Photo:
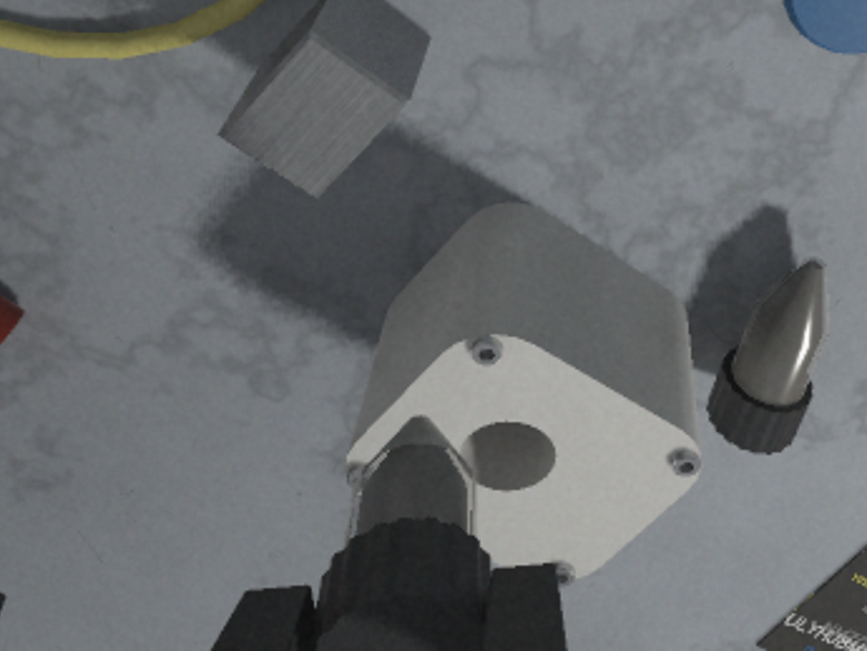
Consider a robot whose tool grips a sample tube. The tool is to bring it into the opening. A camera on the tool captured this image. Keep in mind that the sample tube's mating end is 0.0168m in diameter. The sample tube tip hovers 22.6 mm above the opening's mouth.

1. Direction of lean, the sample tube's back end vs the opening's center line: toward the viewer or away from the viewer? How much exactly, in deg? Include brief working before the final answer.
If it were straight, the sample tube would be seen about 46° from end-on
It's seen about 36° from end-on
Its back end leans 46 - 36 = 10° toward the viewer, so its tip points away from the viewer
Final answer: 10° toward
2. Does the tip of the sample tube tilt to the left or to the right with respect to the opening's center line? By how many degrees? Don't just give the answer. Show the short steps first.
Tip at x=419, y=427
30 mm back along its center line: x=409, y=575
If it were straight, that would be at x=382, y=607
The difference has a component of 22.9 px to the right
At about 8.12 px/mm, that's 22.9 / 8.12 = 2.8 mm
Its back end leans asin(2.8 / 30) = 5° that way, so its tip points to the left
Final answer: 5° left
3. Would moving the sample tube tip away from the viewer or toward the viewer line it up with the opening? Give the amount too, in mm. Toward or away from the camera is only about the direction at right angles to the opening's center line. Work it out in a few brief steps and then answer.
Tip at x=419, y=427, opening at x=507, y=456
Gap along the axis ≈ 22.6 mm
Pushed straight in, it lands at x=440, y=326
Its miss has a component of 124.0 px toward the viewer
Scale that way ≈ 4.24 px/mm
Offset = 124.0 / 4.24 = 29.2 mm
Final answer: 29.2 mm away
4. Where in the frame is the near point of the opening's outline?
x=513, y=421
